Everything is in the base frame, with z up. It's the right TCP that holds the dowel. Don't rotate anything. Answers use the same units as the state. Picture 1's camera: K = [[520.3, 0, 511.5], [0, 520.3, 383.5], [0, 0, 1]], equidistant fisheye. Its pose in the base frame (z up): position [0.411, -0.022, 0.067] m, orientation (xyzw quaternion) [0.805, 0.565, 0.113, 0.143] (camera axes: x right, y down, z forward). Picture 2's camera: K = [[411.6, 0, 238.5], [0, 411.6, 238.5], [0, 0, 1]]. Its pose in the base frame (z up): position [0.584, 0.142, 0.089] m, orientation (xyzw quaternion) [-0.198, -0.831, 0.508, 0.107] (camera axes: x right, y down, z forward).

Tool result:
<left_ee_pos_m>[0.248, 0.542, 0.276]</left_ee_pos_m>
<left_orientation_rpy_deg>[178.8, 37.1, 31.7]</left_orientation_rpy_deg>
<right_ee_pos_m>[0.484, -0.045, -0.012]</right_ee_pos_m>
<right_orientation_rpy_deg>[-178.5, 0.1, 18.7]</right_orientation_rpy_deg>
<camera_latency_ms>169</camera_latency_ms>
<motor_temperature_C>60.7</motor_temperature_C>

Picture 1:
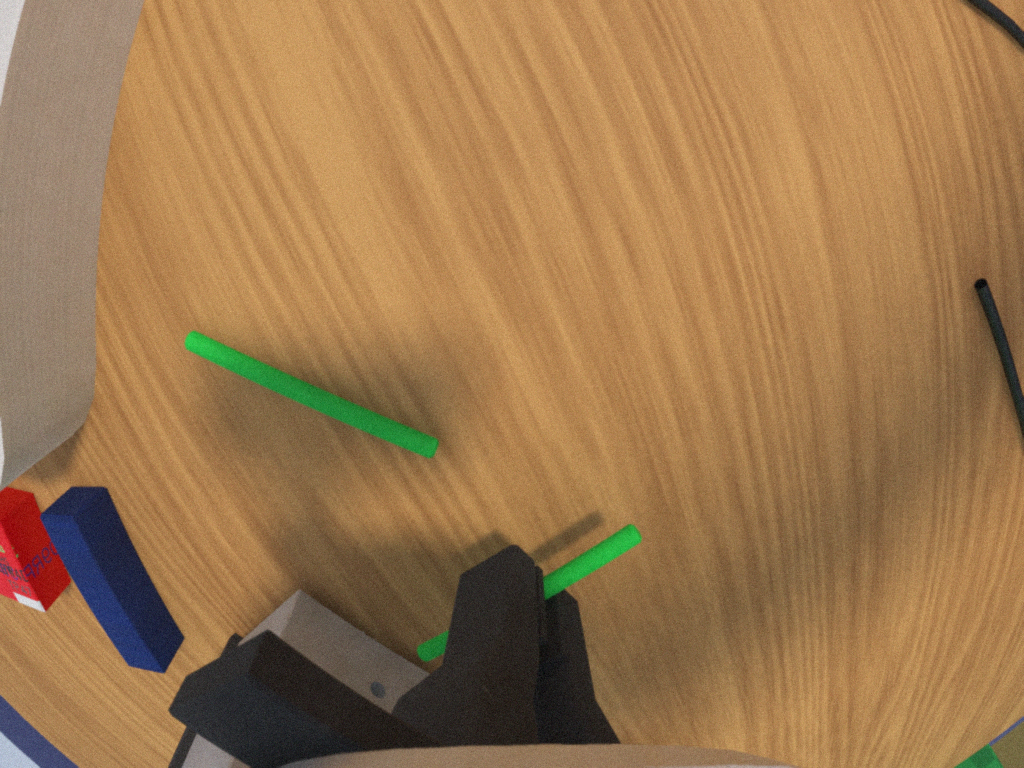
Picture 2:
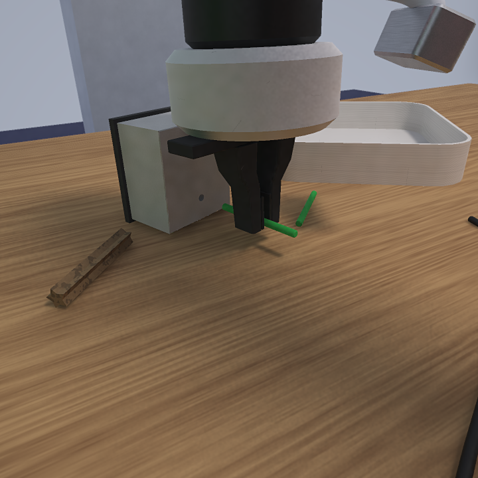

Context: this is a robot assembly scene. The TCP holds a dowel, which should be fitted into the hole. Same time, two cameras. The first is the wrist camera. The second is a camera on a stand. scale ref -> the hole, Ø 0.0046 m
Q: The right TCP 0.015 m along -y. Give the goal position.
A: [0.484, -0.060, -0.012]

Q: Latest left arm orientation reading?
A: [178.8, 37.1, 31.7]
